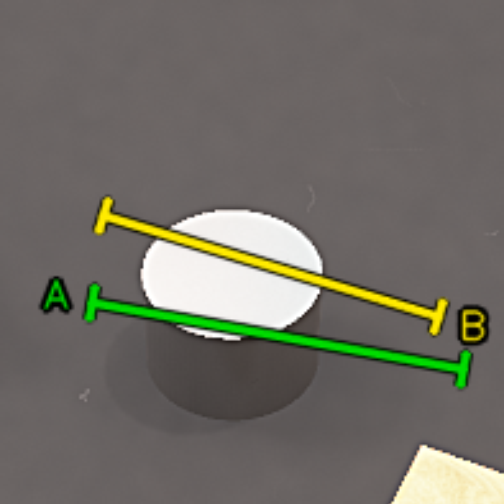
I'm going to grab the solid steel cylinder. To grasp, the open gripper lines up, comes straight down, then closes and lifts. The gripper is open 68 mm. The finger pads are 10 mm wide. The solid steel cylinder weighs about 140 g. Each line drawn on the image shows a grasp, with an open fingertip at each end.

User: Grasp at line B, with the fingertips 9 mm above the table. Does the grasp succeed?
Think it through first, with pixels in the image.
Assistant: Open fingertips: (103, 215) and (438, 316)
Way in: clear.
The fingers overlap it by 13 mm from their tips.
They meet a corner or a slope.
That's too steep for friction to hold.
Answer: No.
